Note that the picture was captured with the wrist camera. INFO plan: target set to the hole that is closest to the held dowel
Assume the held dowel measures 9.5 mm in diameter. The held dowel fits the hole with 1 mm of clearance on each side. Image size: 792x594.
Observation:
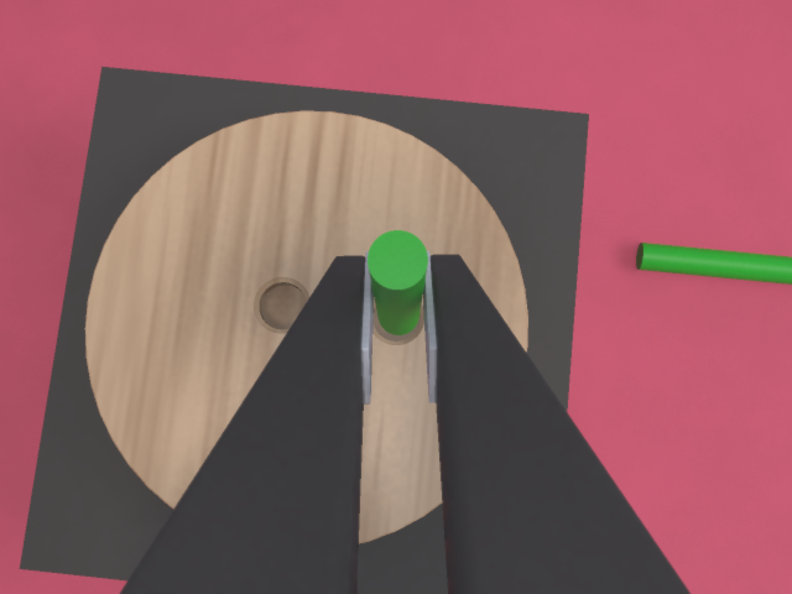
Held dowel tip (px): (398, 314)
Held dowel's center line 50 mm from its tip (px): (398, 275)
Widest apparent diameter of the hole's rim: 48 px
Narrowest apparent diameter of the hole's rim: 47 px
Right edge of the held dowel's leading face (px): (419, 314)
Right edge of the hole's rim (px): (420, 316)
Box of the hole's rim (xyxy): [372, 293, 420, 340]
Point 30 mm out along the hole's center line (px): (395, 297)
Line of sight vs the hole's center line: 8°
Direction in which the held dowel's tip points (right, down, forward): [0.01, 0.15, 0.99]
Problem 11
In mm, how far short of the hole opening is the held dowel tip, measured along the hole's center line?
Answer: Can't tell exactly when looking along the axis: roughly 0 to 20 mm. A look from the side would settle it.
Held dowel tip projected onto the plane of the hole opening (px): (398, 320)
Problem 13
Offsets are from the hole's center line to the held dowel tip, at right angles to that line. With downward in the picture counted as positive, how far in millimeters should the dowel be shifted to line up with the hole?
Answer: -0.9 mm
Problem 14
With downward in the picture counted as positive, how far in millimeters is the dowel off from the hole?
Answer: +0.9 mm
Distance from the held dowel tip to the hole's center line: 1.0 mm
